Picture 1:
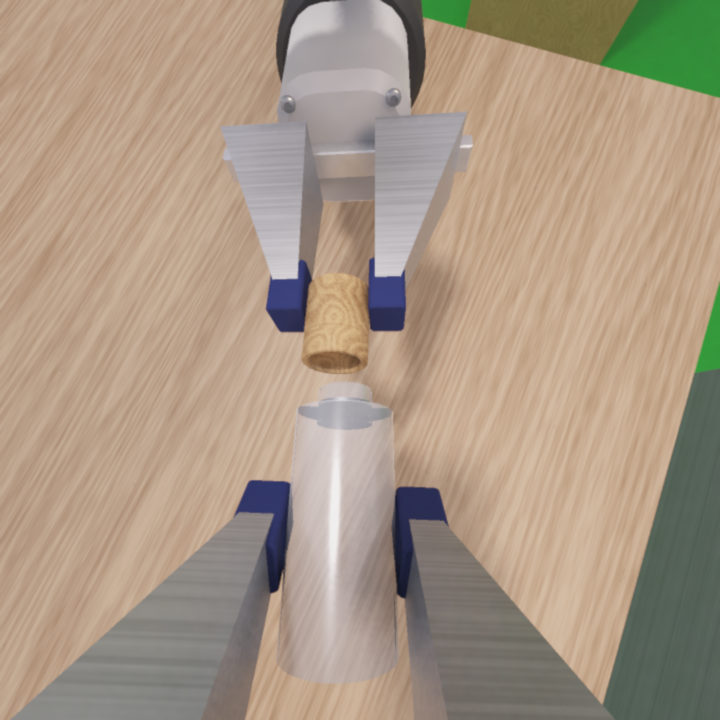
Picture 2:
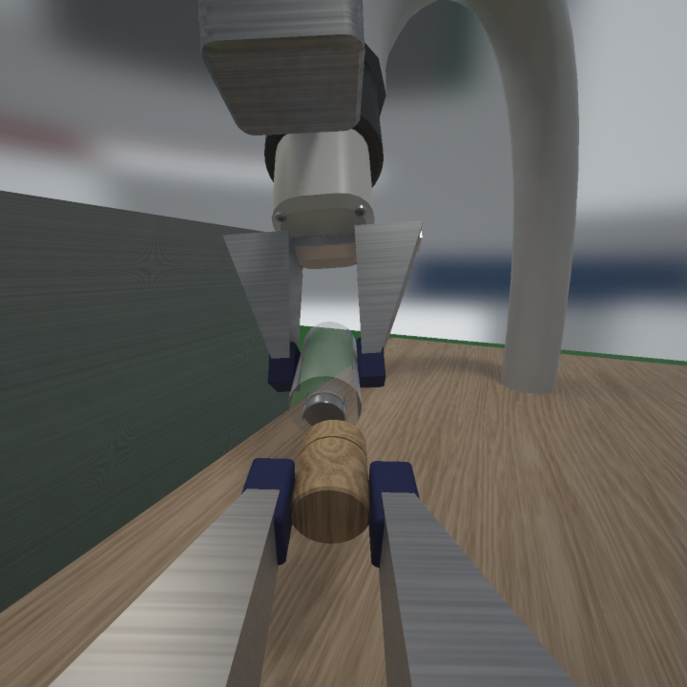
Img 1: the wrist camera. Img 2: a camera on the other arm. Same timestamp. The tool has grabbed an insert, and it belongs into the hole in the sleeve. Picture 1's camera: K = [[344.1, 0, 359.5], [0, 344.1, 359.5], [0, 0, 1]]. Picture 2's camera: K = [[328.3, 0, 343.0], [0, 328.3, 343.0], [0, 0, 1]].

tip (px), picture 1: (345, 389)
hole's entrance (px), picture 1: (334, 363)
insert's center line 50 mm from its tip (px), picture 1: (338, 621)
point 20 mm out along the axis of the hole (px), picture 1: (329, 435)
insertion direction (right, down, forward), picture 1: [0.03, -0.92, 0.38]
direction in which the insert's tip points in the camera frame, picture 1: [0.01, -0.92, 0.38]
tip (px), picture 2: (323, 419)
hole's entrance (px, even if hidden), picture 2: (334, 444)
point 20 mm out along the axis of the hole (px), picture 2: (336, 405)
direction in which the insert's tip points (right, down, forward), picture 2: [0.00, 0.41, -0.91]
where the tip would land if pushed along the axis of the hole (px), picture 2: (321, 437)
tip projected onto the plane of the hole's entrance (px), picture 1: (347, 359)
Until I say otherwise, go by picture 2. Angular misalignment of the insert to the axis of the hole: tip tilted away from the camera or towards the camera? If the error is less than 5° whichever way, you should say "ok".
ok
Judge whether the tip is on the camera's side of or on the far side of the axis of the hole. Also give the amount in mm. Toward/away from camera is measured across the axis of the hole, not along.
camera's side, 2.2 mm
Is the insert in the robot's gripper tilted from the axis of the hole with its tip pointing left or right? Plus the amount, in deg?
right, 1°
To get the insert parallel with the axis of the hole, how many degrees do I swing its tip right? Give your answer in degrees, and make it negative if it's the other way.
-1
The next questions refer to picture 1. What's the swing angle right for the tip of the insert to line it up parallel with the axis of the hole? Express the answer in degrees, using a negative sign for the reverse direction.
+1
